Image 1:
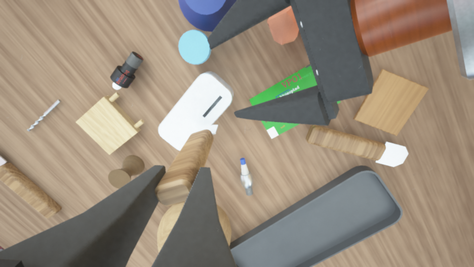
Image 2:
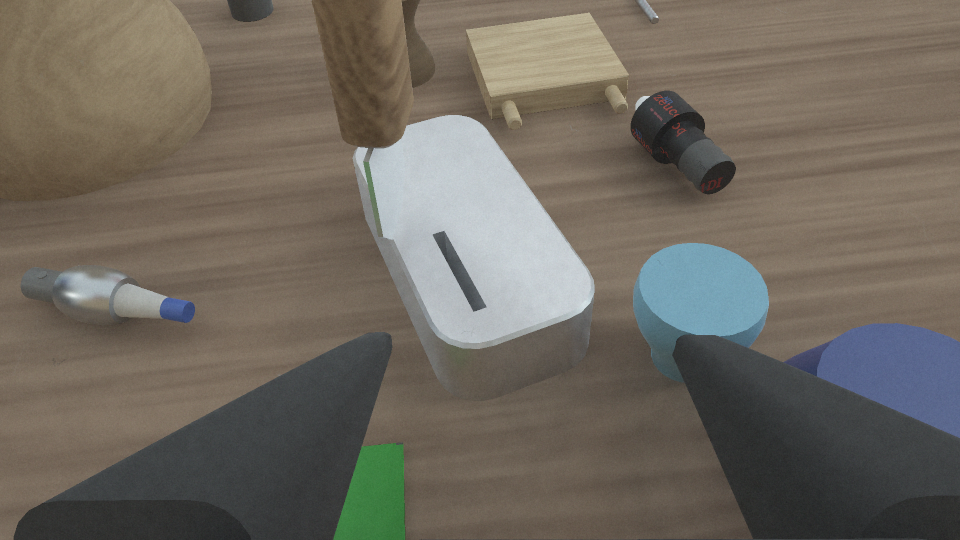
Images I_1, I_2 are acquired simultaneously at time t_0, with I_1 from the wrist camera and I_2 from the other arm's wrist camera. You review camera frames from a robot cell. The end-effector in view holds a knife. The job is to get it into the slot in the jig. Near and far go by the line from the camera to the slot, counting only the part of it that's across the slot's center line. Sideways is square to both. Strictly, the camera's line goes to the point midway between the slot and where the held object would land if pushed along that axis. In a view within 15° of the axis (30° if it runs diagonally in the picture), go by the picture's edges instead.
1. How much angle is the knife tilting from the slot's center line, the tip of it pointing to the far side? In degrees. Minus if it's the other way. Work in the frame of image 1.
1.0
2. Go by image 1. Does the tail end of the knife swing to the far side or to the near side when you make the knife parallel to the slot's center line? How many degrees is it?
far side, 1.0°
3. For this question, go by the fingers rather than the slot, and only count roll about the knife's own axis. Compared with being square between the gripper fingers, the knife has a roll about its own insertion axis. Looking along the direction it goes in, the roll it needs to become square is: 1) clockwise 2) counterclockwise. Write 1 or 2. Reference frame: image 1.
1
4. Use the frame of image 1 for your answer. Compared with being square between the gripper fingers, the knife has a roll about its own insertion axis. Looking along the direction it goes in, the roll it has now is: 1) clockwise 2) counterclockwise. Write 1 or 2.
2
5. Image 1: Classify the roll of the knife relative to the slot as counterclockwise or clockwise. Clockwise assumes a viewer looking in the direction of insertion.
clockwise
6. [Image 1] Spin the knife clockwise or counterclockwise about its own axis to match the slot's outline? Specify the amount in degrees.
counterclockwise, 29.8°
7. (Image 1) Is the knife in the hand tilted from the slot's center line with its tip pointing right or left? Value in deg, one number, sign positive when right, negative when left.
-0.2
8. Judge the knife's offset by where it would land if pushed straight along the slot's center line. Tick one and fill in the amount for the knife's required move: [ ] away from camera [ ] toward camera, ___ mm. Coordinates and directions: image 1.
Toward camera, 21.0 mm
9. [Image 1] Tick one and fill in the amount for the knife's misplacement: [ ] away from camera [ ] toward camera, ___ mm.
Away from camera, 21.0 mm
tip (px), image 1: (207, 127)
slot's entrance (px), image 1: (212, 106)
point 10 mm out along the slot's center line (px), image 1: (210, 109)
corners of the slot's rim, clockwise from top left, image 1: (219, 95), (222, 97), (204, 117), (202, 115)
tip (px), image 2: (396, 222)
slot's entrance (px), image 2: (458, 269)
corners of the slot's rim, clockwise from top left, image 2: (432, 234), (444, 230), (486, 307), (473, 311)
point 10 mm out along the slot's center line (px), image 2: (455, 240)
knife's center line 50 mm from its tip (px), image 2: (366, 50)
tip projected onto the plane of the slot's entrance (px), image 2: (397, 231)
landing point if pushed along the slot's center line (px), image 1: (207, 126)
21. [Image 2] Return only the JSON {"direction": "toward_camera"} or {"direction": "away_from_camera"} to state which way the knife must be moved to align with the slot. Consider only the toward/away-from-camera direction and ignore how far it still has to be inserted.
{"direction": "toward_camera"}
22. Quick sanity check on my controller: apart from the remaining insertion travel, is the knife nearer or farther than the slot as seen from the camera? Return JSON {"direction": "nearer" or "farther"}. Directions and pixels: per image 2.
{"direction": "farther"}
